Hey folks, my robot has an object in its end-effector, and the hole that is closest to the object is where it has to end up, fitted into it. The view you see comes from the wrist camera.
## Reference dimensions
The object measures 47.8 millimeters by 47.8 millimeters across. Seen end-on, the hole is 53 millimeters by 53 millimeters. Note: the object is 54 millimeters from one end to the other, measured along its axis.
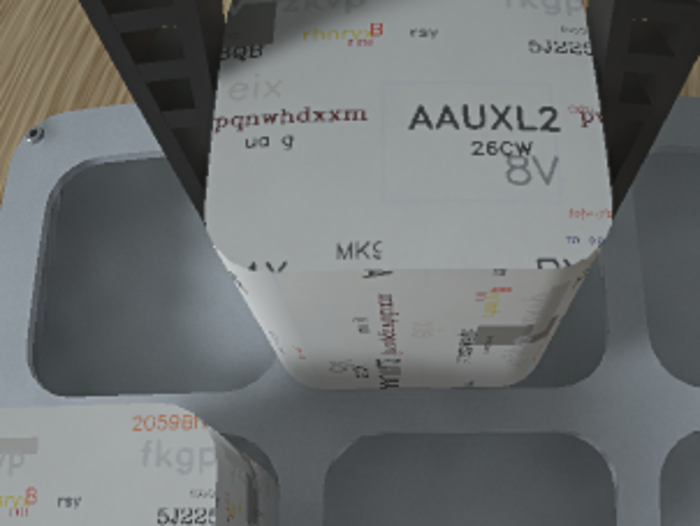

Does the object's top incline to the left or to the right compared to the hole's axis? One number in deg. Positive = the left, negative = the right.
0
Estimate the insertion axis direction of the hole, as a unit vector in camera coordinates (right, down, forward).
[0.02, 0.16, 0.99]
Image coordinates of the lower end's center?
(409, 263)
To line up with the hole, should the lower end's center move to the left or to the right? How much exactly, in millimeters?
10.4 mm right
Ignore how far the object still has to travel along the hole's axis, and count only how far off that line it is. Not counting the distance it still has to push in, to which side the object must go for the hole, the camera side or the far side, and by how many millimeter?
To the far side, 4.0 mm.
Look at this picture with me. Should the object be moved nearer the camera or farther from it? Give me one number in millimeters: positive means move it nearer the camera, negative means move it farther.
-4.0 mm
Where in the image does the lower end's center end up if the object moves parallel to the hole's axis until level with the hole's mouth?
(409, 268)
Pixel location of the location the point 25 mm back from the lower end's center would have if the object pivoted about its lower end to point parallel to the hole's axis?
(408, 201)
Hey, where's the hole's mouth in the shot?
(465, 253)
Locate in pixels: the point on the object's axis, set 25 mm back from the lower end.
(408, 201)
